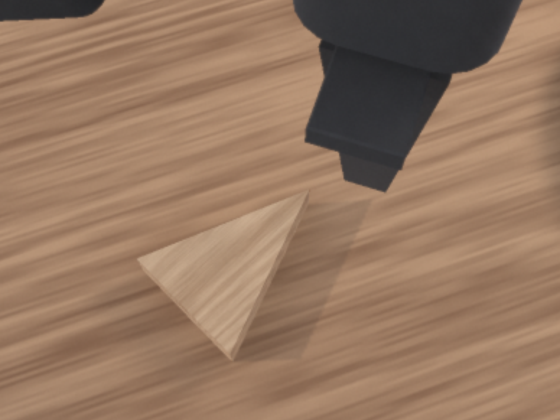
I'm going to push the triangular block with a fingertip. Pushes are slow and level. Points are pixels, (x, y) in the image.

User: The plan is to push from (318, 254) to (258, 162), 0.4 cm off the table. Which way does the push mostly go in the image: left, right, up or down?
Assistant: up

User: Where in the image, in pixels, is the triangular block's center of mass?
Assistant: (227, 271)

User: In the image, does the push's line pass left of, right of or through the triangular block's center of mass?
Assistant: Right of it

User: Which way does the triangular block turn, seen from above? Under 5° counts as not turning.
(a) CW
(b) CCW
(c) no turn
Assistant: b
